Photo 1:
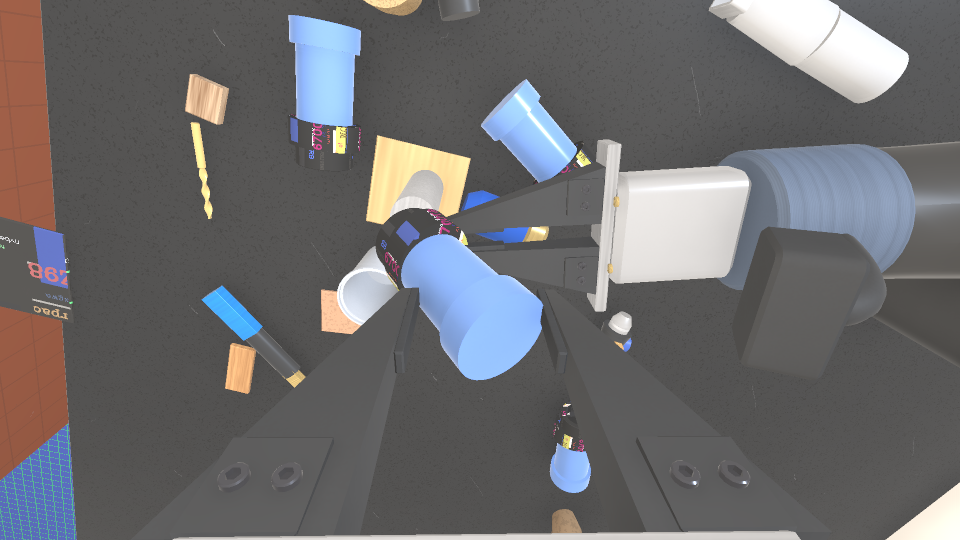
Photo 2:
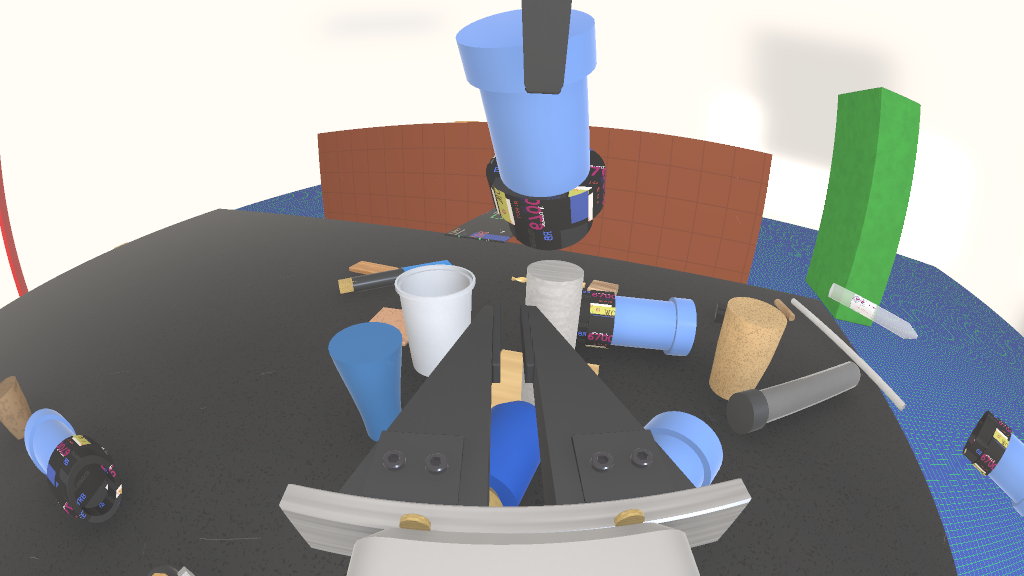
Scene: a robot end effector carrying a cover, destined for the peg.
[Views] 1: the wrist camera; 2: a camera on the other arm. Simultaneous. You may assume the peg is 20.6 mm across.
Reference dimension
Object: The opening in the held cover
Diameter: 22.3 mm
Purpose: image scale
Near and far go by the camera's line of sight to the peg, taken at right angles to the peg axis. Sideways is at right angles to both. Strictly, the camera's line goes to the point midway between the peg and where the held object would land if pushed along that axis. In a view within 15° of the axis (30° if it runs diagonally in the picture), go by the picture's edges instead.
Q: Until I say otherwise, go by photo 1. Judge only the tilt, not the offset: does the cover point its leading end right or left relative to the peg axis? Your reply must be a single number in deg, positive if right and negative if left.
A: -33
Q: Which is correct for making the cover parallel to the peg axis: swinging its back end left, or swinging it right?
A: left
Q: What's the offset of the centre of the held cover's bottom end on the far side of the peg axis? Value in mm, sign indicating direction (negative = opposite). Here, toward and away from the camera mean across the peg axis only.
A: 2
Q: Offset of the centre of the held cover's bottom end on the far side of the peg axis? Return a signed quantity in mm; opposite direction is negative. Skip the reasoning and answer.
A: 2
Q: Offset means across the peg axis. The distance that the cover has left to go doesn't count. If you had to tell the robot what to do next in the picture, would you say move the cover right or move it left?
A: I'd say move it left.
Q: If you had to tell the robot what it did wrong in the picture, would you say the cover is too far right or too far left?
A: I'd say it's too far right.
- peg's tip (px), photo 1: [412, 218]
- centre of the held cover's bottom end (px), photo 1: [409, 240]
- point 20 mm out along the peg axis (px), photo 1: [406, 233]
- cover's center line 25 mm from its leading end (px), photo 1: [437, 270]
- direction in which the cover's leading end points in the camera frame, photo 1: [-0.55, -0.49, 0.67]
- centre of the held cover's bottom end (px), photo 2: [550, 217]
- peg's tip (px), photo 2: [555, 270]
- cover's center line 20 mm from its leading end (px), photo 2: [545, 172]
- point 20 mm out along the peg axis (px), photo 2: [559, 216]
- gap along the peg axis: 19 mm
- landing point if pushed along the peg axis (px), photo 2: [547, 270]
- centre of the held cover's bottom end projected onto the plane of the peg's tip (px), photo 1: [414, 225]
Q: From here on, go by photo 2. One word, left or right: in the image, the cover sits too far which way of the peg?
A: left
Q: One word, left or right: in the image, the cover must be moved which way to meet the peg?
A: right
